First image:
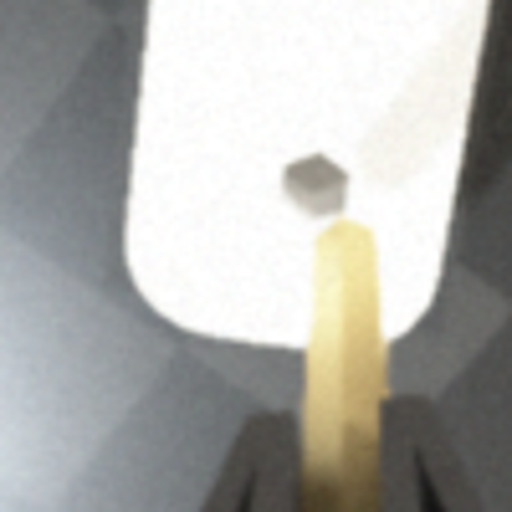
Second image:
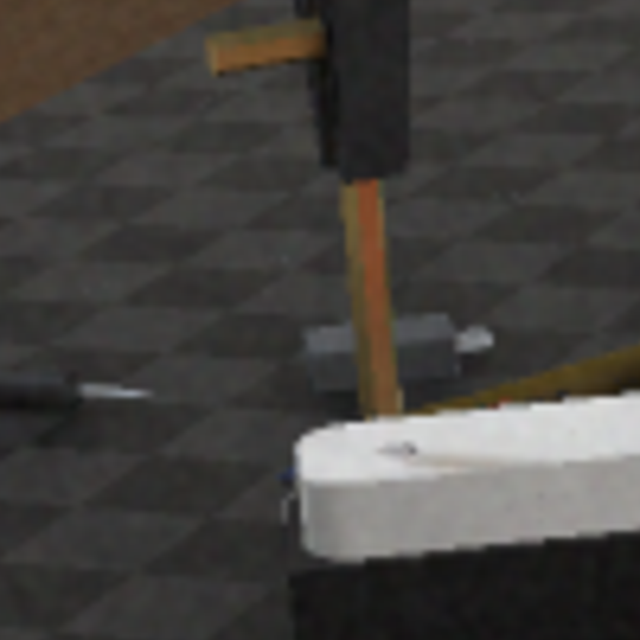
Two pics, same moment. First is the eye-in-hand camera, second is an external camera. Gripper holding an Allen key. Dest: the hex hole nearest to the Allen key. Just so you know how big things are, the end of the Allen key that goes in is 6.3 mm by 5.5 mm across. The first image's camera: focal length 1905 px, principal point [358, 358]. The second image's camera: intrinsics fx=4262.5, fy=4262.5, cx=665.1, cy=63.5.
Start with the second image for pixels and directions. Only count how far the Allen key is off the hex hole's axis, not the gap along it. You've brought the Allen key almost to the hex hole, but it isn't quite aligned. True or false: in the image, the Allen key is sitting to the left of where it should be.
True

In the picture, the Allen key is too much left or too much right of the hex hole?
Too much left

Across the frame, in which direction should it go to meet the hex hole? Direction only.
right

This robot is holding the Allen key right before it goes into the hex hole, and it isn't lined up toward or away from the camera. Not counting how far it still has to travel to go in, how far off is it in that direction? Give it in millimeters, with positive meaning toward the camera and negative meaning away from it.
+3 mm

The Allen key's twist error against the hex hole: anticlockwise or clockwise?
The twist error is anticlockwise.

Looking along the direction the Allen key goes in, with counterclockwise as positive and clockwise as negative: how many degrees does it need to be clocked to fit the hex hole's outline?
-16.6°

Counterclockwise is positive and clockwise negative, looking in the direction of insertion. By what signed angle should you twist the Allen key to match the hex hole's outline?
-16.6°
